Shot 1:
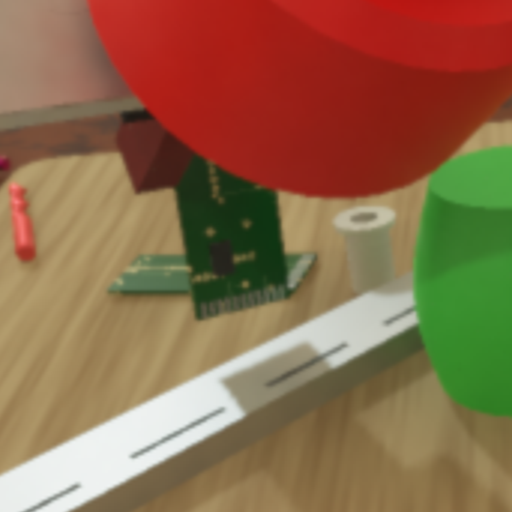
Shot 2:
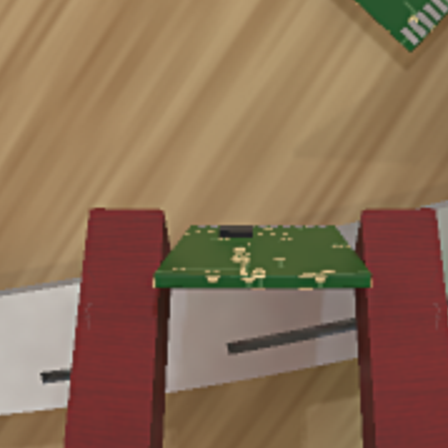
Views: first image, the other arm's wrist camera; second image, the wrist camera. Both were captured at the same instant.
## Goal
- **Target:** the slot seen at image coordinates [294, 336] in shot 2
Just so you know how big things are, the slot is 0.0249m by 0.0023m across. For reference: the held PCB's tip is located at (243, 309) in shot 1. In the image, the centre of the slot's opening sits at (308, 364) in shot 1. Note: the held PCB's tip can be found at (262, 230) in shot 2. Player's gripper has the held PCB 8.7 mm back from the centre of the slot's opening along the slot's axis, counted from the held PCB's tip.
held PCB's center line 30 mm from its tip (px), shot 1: (226, 187)
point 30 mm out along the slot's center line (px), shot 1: (285, 246)
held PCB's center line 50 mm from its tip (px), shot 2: (262, 276)
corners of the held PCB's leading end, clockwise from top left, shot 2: (191, 224), (334, 224), (334, 234), (191, 234)
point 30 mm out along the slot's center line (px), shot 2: (282, 389)
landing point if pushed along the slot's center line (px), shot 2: (267, 222)
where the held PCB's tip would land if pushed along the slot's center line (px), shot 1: (250, 340)
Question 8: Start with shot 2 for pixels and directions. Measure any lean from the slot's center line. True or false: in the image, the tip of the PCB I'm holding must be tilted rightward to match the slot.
True
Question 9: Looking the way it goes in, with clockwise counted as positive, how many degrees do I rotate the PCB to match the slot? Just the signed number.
-12.7
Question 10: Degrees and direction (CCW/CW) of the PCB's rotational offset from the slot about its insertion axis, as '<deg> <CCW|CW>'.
12.7 CW
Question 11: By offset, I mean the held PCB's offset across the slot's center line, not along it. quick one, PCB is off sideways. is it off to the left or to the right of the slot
to the left
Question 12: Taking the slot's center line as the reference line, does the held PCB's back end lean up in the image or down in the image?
up
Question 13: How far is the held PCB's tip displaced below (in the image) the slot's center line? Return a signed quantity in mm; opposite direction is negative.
-21
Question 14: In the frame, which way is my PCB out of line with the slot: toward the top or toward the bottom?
top
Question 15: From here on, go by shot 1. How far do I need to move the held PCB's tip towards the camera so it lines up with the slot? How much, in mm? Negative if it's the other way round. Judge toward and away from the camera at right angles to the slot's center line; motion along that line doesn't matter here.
18
